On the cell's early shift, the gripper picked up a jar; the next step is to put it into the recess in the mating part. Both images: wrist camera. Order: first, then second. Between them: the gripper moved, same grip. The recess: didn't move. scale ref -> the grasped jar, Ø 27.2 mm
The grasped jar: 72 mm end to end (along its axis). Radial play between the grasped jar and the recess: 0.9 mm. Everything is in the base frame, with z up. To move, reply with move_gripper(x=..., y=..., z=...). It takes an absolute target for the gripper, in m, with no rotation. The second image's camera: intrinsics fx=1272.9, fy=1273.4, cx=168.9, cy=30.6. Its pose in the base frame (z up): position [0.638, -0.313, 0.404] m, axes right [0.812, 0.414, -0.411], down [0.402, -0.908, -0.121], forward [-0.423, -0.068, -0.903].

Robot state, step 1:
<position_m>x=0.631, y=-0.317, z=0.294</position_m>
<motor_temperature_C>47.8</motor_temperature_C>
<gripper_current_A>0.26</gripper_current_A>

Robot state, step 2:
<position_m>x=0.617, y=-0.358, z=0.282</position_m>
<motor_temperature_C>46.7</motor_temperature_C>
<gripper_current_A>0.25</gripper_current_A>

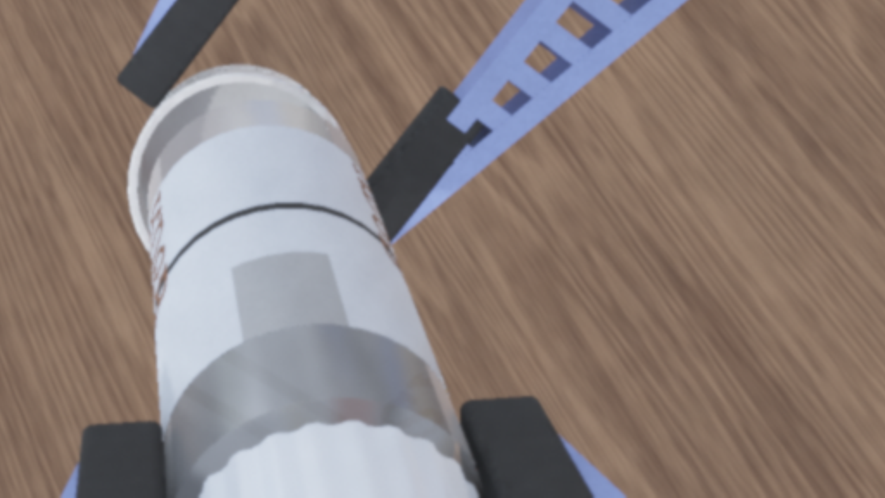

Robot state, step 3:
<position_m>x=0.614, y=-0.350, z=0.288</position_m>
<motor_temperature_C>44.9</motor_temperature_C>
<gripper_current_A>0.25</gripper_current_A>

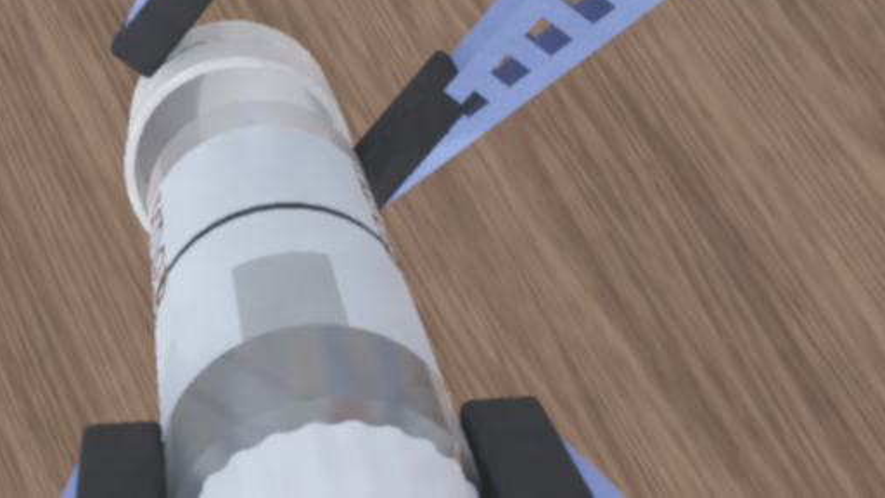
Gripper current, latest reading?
0.25 A
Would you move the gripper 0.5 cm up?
move_gripper(x=0.614, y=-0.350, z=0.293)
